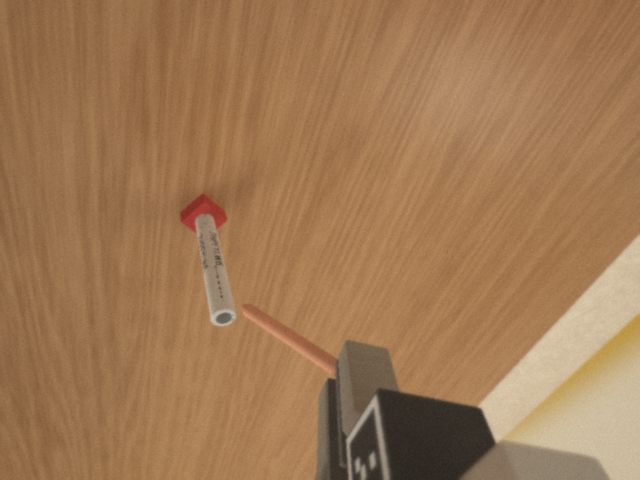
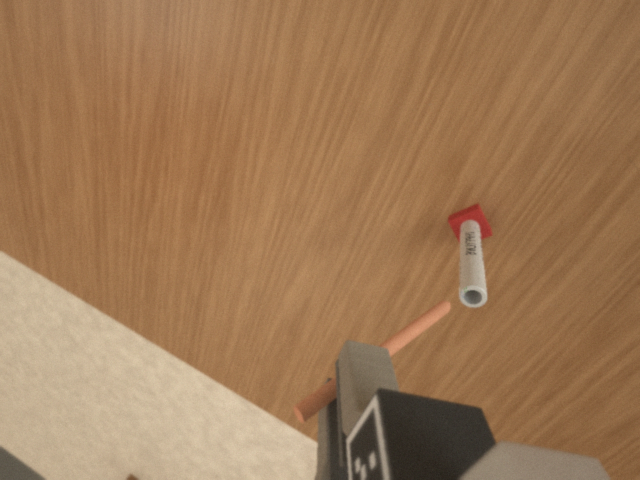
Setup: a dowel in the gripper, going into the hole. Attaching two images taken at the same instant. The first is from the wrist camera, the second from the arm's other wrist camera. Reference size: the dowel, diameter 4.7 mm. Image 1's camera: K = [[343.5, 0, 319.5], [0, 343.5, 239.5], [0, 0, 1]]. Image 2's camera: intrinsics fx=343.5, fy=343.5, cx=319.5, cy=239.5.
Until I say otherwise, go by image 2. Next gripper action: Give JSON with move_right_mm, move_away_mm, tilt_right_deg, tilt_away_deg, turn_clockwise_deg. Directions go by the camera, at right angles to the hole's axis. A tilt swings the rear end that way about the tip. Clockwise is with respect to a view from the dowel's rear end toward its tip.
{"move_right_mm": 8.1, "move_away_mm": -3.1, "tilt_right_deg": 31, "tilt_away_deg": 0, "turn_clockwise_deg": 0}
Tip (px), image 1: [242, 306]
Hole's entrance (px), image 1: [223, 318]
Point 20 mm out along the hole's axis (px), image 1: [232, 363]
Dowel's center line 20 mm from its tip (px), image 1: [281, 331]
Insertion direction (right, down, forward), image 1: [-0.35, -0.58, 0.73]
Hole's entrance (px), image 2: [472, 297]
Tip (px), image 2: [448, 303]
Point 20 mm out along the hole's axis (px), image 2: [474, 332]
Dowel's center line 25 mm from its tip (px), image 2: [404, 336]
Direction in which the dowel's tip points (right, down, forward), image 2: [0.78, -0.33, 0.53]
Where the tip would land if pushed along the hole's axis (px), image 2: [448, 302]
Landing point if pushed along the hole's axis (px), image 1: [242, 305]
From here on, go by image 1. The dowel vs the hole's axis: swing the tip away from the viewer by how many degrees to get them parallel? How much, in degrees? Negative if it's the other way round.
-5
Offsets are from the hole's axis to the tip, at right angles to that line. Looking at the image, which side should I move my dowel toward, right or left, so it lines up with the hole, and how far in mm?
Left, 7.5 mm
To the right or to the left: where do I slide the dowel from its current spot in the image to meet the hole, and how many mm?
To the left, 7.5 mm
